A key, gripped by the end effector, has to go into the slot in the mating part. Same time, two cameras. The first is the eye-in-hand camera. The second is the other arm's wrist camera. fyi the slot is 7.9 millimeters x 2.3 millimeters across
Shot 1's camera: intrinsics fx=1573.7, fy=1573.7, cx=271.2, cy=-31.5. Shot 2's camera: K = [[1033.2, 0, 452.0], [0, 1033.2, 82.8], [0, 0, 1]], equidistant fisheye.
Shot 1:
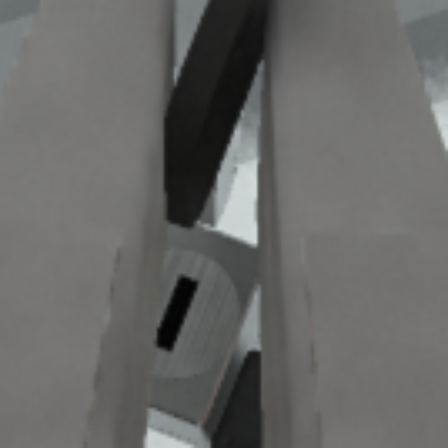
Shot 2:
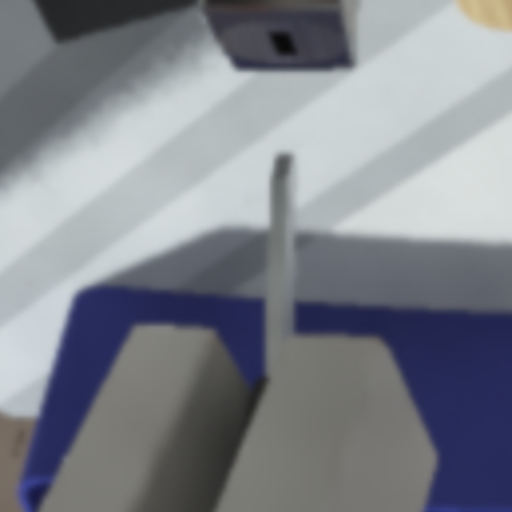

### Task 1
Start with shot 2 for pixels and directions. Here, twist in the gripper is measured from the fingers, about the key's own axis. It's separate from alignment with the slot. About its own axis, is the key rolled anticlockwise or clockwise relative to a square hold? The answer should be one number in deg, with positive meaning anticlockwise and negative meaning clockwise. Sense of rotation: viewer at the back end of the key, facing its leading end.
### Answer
-17.9

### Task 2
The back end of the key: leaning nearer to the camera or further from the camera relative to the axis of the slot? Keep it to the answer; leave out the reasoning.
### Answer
further

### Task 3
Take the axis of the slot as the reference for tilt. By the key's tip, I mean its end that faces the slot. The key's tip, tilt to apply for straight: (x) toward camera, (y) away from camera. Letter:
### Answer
y

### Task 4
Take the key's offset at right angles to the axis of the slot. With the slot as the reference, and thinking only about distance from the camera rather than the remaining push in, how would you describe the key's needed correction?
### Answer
Closer to the camera

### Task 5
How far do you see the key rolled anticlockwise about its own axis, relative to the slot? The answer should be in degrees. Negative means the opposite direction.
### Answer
1.9
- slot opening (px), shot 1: (175, 313)
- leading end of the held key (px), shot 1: (218, 199)
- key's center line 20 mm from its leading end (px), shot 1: (221, 133)
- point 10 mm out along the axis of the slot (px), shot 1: (169, 295)
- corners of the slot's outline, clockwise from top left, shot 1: (180, 274), (199, 281), (171, 352), (151, 344)
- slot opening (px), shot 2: (283, 43)
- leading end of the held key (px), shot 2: (286, 154)
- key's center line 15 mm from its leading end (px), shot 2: (281, 291)
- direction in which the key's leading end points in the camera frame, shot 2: [0.01, -0.98, 0.20]
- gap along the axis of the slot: 9 mm
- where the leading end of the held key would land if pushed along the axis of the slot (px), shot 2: (288, 74)
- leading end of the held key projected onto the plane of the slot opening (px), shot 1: (222, 220)

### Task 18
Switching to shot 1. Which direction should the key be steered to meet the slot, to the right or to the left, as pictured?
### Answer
It should be steered to the left.

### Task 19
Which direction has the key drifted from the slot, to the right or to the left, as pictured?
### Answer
It has drifted to the right.
